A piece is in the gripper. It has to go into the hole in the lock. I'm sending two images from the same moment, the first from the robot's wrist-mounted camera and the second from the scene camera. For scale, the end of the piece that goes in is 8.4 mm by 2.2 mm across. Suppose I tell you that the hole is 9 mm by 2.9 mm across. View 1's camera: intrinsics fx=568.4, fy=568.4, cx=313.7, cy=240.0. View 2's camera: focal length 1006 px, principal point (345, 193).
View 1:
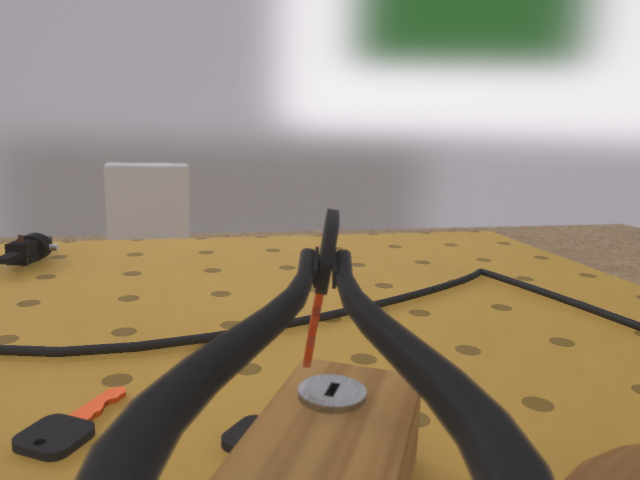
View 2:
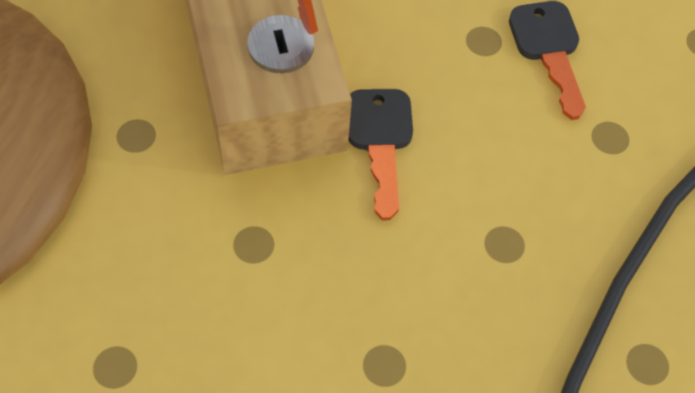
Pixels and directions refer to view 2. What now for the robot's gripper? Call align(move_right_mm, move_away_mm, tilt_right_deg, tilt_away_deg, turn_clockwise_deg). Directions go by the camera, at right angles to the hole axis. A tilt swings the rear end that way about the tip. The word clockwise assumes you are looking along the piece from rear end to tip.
align(-8.7, -0.4, 9, 0, 15)

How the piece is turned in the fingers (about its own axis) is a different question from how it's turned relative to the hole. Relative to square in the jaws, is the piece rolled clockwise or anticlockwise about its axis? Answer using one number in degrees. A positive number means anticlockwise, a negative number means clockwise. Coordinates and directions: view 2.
0
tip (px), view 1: (306, 365)
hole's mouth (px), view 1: (332, 389)
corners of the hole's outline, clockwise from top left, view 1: (331, 382), (340, 383), (333, 397), (323, 395)
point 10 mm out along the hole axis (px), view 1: (333, 357)
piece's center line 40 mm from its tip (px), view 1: (329, 239)
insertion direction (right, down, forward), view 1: [-0.03, 0.98, 0.22]
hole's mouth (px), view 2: (280, 41)
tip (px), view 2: (309, 29)
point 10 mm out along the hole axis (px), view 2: (280, 21)
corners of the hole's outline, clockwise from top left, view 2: (272, 30), (282, 29), (288, 52), (279, 54)
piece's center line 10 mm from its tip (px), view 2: (304, 8)
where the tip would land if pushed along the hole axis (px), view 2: (309, 40)
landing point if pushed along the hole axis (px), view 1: (305, 382)

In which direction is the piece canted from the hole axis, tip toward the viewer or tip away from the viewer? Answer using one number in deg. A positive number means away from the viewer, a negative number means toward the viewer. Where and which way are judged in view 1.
+5
